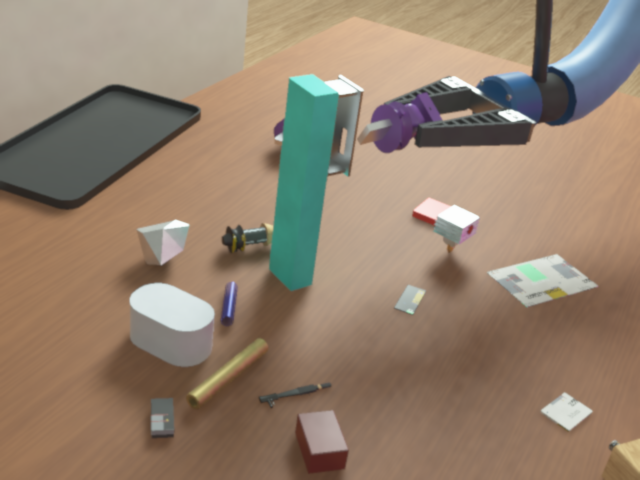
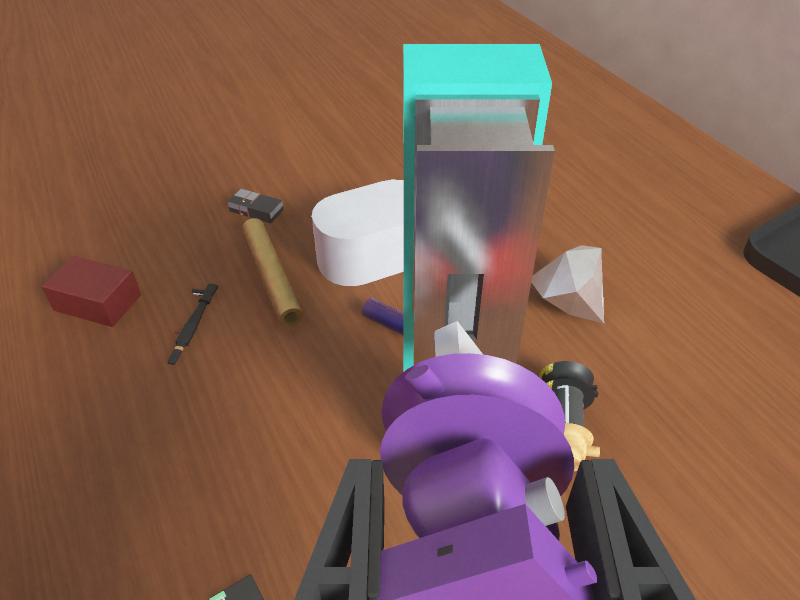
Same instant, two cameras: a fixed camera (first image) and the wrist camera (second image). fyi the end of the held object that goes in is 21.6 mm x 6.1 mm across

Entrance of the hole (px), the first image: [345, 141]
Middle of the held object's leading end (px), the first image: [363, 135]
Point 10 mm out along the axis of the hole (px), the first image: [355, 139]
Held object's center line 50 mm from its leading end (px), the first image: [411, 122]
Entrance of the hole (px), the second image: [462, 308]
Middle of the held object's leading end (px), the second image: [467, 351]
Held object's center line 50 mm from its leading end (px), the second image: [484, 538]
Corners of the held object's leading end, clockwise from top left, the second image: [435, 330], [457, 320], [496, 372], [476, 380]
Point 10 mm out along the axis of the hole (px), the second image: [465, 336]
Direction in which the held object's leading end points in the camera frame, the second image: [0.00, -0.65, 0.76]
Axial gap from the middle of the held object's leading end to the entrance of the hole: 17.4 mm
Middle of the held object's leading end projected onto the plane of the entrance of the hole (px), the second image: [462, 301]
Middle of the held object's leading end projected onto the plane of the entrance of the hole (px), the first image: [345, 138]

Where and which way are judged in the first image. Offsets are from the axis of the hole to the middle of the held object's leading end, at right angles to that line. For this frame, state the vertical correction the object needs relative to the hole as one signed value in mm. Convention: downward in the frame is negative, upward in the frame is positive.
-2.0 mm

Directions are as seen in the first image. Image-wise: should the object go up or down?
Down

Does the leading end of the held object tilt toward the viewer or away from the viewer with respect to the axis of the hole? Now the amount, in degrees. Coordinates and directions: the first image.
Away, 2 degrees

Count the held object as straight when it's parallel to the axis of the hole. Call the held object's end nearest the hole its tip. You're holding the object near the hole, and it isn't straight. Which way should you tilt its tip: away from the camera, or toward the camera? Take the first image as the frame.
toward

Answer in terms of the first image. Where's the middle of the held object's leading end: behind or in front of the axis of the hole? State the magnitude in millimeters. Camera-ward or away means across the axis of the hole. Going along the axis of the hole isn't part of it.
In front, 1.3 mm

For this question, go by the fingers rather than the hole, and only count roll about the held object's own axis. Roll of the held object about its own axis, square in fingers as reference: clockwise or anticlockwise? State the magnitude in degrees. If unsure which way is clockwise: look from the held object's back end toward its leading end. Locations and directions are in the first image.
Anticlockwise, 32 degrees

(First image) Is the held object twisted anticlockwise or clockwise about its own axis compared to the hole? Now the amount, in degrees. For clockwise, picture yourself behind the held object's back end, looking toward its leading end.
Anticlockwise, 32 degrees

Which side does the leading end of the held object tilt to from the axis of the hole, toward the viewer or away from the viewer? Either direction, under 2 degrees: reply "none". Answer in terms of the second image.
Away
